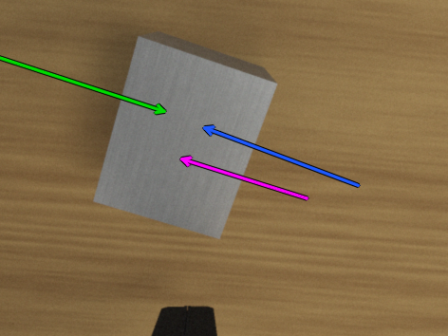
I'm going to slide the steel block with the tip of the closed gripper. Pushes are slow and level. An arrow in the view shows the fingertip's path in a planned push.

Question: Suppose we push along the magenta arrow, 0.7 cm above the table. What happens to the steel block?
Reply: It slides, and turns clockwise by about 40° (seen from above).
